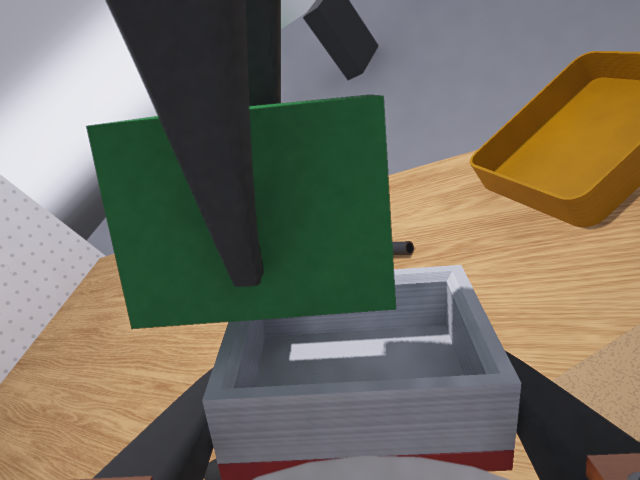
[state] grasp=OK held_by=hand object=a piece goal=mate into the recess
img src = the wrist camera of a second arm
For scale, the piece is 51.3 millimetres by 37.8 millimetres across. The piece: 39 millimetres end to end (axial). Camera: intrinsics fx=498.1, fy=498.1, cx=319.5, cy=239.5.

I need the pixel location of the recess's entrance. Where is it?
[353, 321]

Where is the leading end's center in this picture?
[273, 283]

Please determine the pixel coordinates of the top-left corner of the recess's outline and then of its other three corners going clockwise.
[257, 287], [446, 274], [487, 367], [231, 381]

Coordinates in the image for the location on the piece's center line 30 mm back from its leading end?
[256, 150]

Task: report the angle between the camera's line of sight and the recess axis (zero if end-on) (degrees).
56°

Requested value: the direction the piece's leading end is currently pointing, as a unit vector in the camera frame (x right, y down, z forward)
[0.10, 0.95, 0.28]

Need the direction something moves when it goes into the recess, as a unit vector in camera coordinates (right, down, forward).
[0.09, 0.91, 0.42]

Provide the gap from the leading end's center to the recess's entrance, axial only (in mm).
13 mm

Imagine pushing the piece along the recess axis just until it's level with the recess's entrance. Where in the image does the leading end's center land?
[280, 330]

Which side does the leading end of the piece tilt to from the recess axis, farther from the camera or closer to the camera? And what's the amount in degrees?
closer, 8°

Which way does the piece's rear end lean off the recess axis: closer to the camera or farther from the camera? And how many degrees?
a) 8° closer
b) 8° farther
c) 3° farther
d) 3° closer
b

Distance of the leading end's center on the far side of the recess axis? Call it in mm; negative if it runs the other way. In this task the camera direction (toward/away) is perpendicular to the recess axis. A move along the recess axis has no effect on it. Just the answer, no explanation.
-1

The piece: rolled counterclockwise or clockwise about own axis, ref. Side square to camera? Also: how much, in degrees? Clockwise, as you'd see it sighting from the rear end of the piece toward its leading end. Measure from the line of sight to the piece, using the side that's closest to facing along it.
clockwise, 10°
